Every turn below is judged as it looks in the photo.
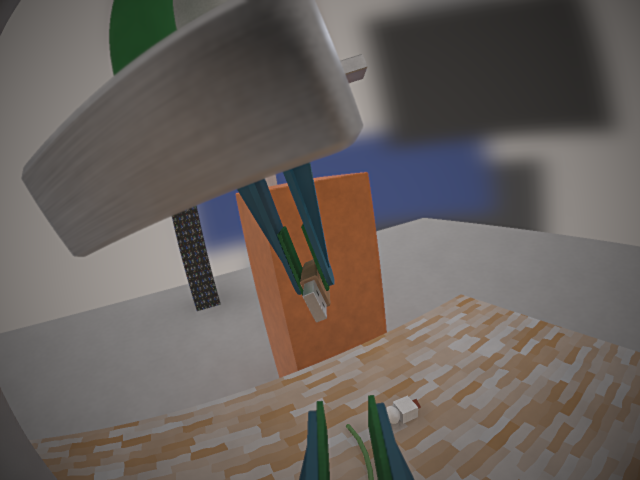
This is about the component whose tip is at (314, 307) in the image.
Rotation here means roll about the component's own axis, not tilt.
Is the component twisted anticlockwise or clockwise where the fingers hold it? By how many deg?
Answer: 4° anticlockwise
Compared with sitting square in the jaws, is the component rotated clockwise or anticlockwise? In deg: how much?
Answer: 4° anticlockwise
